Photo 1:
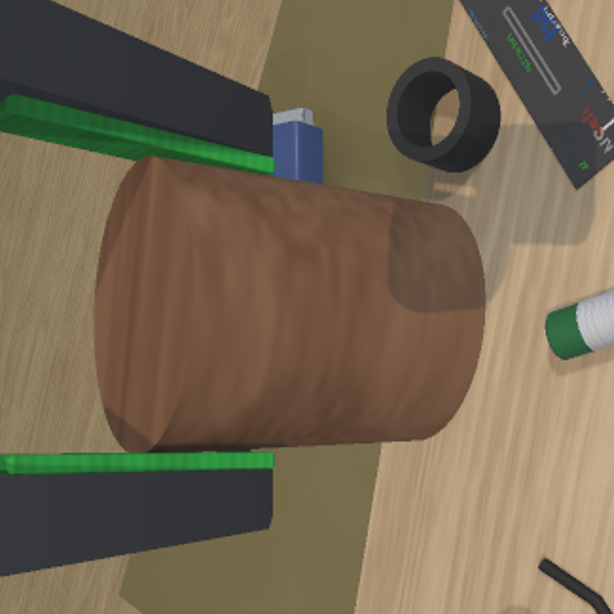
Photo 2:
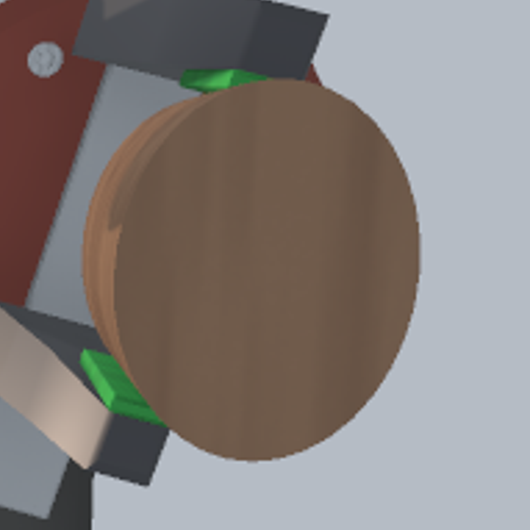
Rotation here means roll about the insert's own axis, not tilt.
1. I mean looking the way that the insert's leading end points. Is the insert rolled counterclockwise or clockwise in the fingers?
Clockwise
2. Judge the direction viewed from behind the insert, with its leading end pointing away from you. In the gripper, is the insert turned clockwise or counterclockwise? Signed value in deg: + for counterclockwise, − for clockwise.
-17
